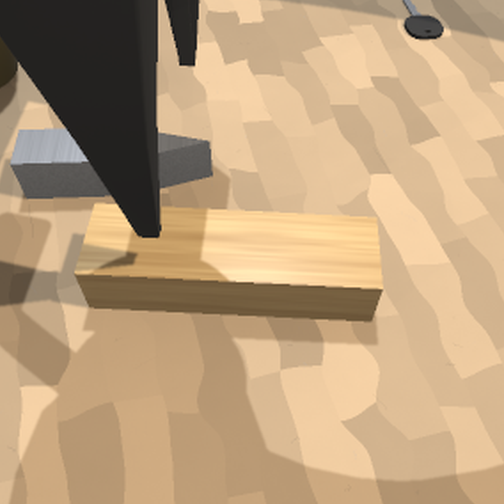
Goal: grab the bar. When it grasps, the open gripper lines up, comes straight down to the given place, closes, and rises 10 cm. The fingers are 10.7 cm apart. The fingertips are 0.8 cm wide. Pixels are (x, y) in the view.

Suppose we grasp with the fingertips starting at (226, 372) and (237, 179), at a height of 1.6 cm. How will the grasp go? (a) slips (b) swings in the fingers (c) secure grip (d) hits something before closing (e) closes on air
c
